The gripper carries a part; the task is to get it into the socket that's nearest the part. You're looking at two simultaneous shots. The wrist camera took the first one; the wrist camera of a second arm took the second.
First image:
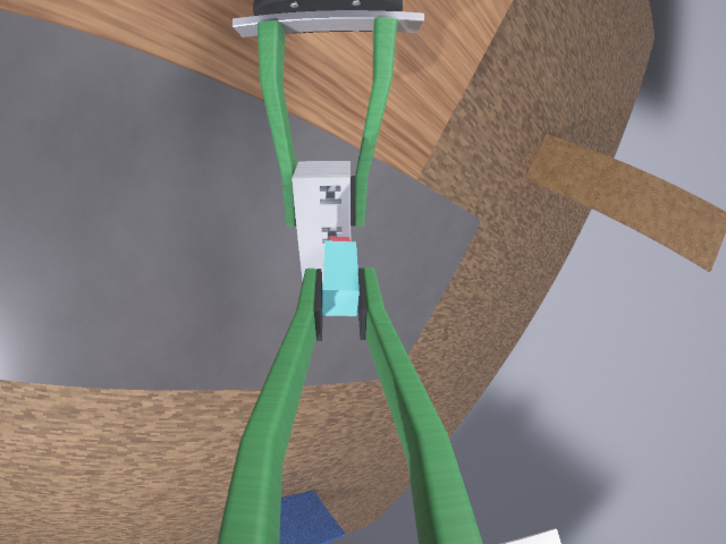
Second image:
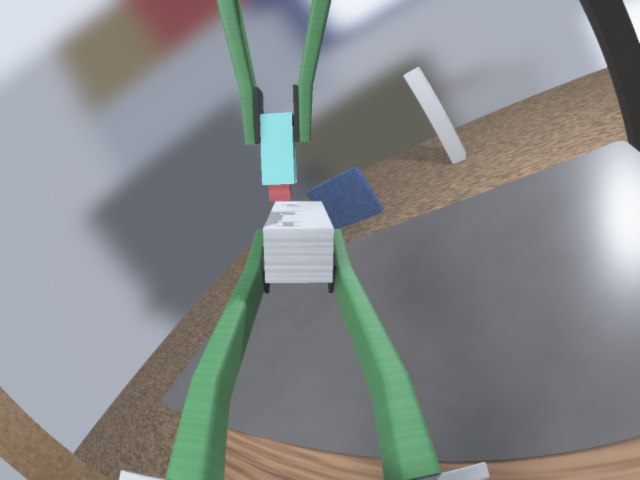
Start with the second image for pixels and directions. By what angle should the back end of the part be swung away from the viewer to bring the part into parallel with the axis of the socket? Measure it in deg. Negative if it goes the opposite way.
-3
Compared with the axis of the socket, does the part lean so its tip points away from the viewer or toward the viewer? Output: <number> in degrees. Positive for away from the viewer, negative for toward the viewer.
-3
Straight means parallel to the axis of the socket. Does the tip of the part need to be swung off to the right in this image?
No.
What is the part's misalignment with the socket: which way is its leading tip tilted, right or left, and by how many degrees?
Right, 2 degrees
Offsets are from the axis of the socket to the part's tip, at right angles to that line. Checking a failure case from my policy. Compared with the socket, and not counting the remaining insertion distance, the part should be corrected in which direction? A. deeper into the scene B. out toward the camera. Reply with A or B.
B
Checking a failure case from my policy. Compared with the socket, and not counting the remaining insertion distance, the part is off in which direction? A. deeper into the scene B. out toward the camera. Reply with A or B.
A
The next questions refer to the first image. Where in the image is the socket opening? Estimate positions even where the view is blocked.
[331, 235]
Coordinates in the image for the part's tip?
[339, 244]
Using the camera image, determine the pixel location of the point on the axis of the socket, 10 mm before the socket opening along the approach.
[330, 245]
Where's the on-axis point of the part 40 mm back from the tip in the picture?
[340, 296]
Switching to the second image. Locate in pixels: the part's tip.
[281, 199]
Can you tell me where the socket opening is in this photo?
[290, 212]
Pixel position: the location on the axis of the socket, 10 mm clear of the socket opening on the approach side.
[289, 193]
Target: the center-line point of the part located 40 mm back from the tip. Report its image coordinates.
[278, 124]
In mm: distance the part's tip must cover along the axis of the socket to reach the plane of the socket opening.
6.7 mm
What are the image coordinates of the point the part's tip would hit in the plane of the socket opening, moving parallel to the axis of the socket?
[281, 212]
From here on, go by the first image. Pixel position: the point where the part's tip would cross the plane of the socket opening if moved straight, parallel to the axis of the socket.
[340, 237]
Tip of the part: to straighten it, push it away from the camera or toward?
Away
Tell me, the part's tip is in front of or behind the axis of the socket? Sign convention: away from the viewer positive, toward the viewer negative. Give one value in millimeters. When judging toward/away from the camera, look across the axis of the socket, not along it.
0.7
